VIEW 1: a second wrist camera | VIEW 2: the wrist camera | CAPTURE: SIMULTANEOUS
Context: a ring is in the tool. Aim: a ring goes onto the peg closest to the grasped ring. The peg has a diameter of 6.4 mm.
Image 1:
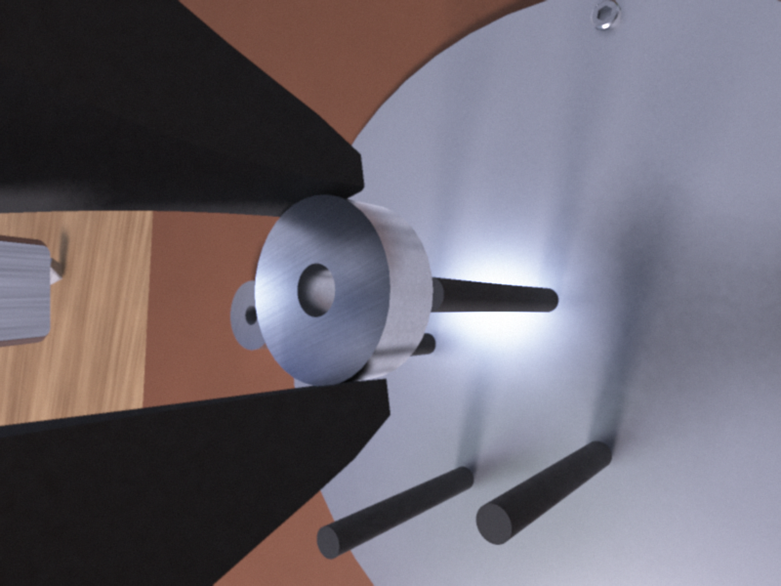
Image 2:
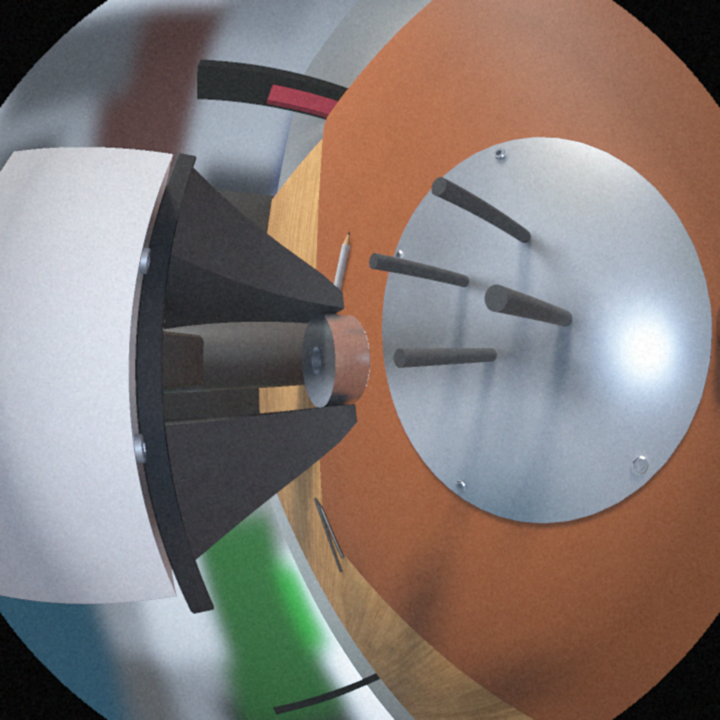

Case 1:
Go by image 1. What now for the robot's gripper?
Move the ring 0.1 cm away from the camera. Then guide it straight on.
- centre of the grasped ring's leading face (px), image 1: [361, 291]
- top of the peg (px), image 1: [428, 294]
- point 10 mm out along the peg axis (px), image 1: [394, 292]
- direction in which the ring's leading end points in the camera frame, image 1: [0.61, 0.02, 0.79]
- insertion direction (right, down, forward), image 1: [0.61, 0.03, 0.79]
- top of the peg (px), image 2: [399, 358]
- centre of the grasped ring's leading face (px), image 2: [347, 359]
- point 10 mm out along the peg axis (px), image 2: [373, 359]
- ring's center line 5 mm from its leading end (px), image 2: [331, 360]
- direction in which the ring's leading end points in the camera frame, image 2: [0.87, -0.02, 0.49]
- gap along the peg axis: 1.9 cm
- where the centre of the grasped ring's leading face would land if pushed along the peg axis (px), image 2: [398, 357]
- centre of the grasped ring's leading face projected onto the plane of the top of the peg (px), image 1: [431, 294]
